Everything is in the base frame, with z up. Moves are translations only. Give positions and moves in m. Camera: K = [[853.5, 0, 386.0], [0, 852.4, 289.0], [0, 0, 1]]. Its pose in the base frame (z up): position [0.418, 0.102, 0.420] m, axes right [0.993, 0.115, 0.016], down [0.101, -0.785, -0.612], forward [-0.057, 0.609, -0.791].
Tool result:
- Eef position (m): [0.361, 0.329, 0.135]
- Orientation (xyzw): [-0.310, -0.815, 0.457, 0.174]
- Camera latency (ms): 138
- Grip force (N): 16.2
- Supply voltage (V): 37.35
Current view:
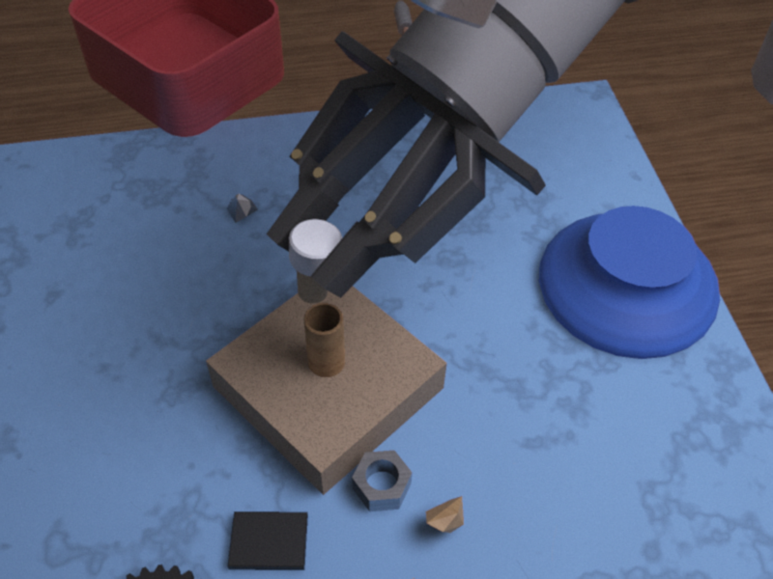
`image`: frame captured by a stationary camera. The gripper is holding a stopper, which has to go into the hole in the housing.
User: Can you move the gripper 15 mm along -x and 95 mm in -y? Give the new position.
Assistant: [0.346, 0.234, 0.135]
